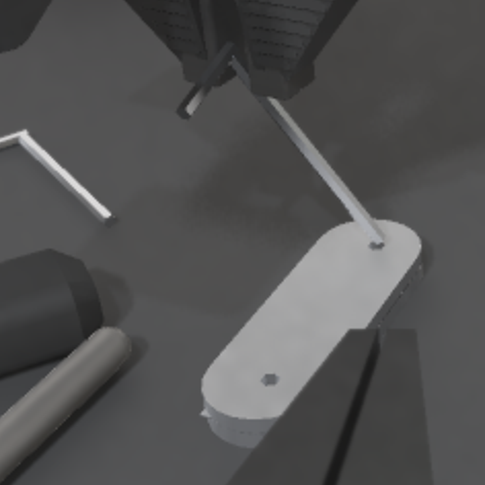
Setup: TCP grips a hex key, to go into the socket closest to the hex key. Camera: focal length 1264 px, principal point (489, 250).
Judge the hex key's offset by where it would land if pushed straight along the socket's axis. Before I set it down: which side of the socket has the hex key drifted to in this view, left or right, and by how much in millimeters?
Right, 1.1 millimeters
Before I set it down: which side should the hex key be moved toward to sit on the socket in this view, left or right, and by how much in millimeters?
Left, 1.1 millimeters
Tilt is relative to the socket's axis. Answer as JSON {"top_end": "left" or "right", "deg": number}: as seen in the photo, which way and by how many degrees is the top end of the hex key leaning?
{"top_end": "left", "deg": 30}
